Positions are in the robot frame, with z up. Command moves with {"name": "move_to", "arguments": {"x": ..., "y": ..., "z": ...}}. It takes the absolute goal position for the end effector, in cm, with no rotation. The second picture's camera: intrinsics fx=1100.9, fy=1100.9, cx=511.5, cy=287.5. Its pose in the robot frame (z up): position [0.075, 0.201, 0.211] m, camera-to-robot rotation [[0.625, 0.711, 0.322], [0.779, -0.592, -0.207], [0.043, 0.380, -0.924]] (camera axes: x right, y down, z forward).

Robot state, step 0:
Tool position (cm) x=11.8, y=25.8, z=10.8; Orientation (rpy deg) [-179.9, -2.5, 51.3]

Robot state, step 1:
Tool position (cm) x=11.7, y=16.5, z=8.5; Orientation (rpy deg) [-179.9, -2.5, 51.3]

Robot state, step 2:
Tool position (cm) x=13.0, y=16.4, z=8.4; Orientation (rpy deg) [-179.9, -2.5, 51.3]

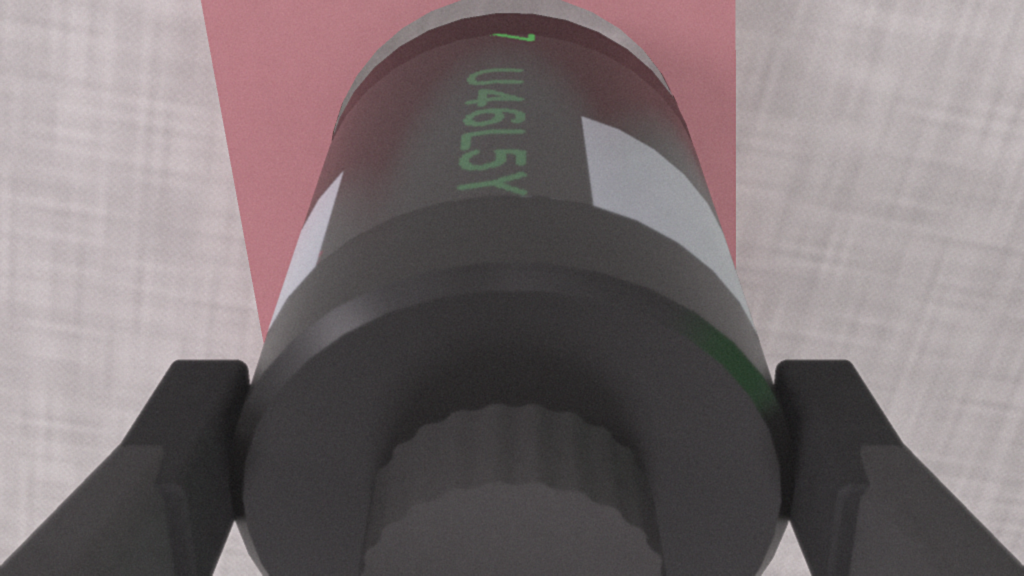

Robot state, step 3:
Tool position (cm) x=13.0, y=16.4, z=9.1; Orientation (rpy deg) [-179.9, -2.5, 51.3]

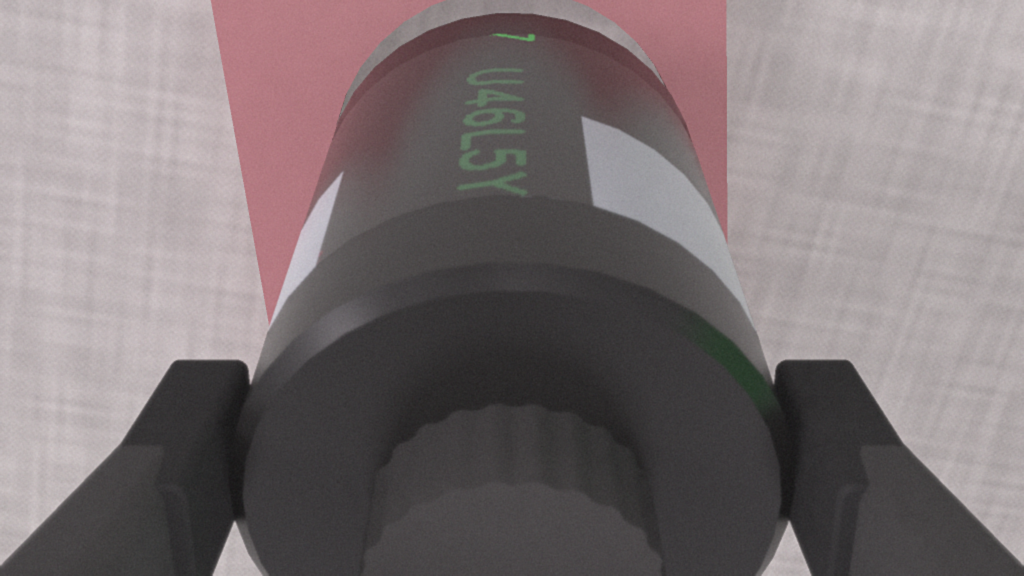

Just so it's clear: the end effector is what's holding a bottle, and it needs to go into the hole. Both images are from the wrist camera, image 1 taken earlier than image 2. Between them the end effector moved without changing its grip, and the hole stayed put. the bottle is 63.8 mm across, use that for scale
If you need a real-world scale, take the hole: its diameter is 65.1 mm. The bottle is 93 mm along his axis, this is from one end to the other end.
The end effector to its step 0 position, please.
{"name": "move_to", "arguments": {"x": 11.8, "y": 25.8, "z": 10.8}}
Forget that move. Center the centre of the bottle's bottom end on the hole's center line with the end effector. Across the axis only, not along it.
{"name": "move_to", "arguments": {"x": 13.0, "y": 16.4, "z": 9.1}}
